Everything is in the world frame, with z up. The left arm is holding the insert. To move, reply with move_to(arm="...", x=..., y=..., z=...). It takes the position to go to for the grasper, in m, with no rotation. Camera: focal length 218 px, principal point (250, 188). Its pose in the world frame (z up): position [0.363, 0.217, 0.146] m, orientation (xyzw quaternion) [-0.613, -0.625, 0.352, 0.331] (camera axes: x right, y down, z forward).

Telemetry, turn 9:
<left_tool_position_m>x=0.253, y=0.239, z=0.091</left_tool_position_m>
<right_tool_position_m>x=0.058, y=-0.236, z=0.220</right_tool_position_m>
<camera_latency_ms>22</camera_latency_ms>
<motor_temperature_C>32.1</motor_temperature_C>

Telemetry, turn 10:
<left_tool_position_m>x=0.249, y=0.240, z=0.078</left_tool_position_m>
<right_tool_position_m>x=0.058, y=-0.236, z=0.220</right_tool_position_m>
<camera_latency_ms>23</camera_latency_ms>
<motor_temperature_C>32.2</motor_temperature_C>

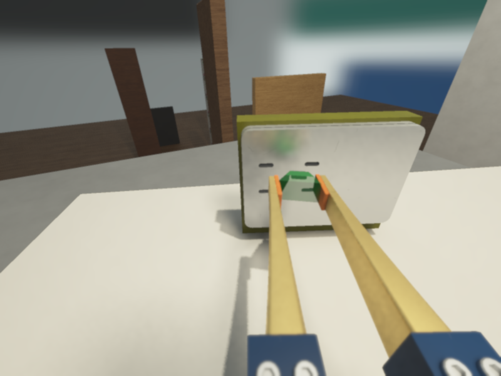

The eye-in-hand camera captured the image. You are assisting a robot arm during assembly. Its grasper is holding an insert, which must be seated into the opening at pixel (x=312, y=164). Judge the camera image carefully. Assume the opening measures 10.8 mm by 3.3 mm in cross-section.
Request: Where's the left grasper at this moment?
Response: x=0.249, y=0.240, z=0.078
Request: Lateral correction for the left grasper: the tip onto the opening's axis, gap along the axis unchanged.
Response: move_to(arm="left", x=0.248, y=0.252, z=0.079)
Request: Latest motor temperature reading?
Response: 32.2 C
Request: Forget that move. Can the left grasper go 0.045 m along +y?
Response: move_to(arm="left", x=0.249, y=0.285, z=0.078)
